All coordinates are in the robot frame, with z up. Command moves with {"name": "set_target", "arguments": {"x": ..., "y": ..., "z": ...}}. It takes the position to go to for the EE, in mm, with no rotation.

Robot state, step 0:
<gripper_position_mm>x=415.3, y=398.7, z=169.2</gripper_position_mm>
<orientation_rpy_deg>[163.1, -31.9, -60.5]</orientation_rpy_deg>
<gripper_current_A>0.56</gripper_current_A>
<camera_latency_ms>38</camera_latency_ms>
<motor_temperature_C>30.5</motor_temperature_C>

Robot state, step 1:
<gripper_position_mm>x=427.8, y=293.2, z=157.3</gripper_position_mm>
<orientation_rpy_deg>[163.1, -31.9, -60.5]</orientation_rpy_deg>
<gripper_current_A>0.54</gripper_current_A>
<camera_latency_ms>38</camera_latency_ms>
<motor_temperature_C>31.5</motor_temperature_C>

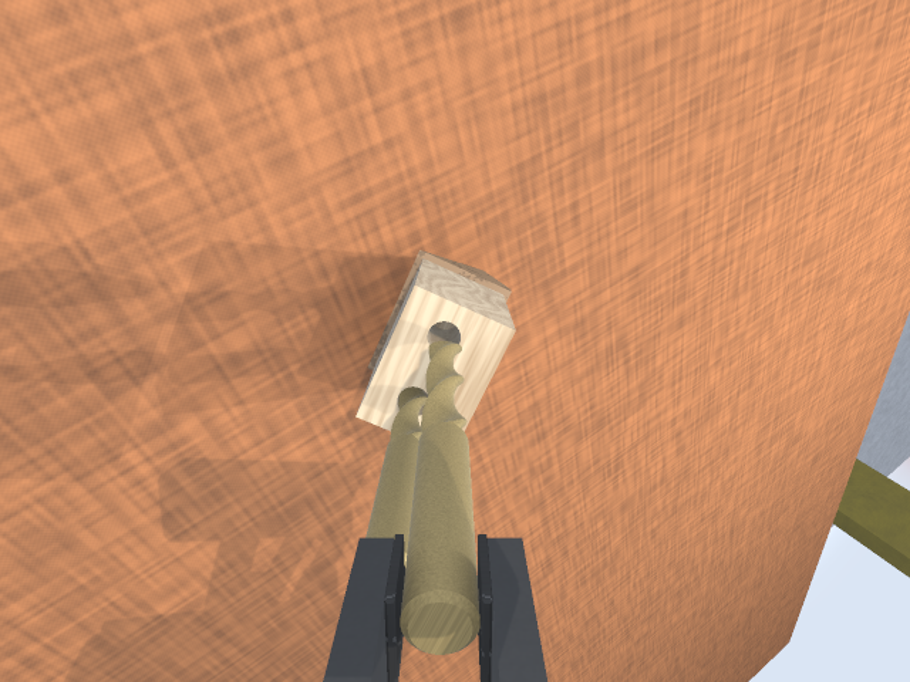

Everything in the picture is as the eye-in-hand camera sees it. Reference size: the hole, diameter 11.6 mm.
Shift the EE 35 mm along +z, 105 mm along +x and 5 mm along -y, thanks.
{"name": "set_target", "arguments": {"x": 532.8, "y": 288.2, "z": 192.3}}

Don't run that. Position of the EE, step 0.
x=415.3, y=398.7, z=169.2
